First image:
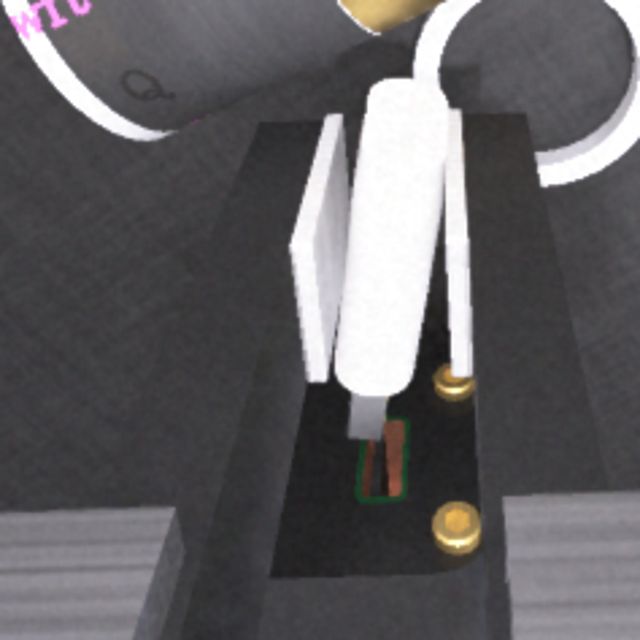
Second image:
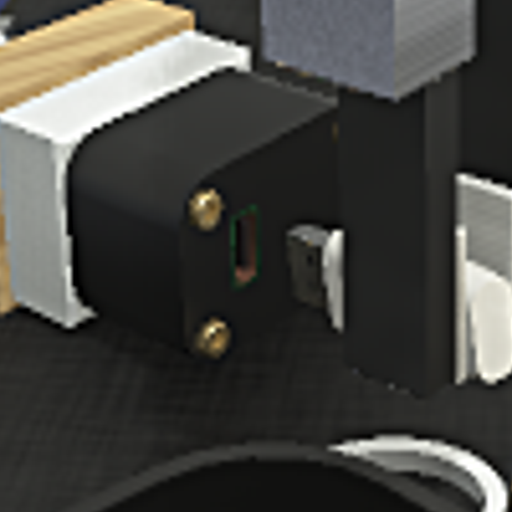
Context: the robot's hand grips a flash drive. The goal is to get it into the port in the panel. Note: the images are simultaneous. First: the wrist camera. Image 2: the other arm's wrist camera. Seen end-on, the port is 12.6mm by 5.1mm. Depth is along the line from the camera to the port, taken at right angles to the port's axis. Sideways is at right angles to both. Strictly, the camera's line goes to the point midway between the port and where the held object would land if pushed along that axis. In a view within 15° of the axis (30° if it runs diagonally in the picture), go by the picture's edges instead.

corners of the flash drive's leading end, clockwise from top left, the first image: (354, 359), (387, 363), (381, 441), (346, 438)
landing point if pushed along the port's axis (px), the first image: (373, 460)
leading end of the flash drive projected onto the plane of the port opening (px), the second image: (251, 242)
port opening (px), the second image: (245, 247)
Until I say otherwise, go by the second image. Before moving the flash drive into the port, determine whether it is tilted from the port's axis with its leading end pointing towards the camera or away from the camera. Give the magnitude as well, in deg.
13.3 degrees away
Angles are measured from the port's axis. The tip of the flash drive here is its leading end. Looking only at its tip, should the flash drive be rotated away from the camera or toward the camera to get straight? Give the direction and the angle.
Toward the camera, 13.3°
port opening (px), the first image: (383, 457)
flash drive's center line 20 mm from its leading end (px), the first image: (382, 290)
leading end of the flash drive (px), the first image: (367, 399)
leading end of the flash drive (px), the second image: (300, 261)
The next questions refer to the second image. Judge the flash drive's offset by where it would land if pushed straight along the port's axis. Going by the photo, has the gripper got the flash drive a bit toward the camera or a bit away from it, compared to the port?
A bit away from the camera, 0.8 mm.
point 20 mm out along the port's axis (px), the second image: (339, 284)
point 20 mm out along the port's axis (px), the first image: (373, 339)
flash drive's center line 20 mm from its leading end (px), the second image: (381, 290)
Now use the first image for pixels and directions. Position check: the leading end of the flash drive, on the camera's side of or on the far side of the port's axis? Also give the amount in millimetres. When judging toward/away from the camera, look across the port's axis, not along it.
0.3 mm to the camera's side
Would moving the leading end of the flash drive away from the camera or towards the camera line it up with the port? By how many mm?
0.3 mm away
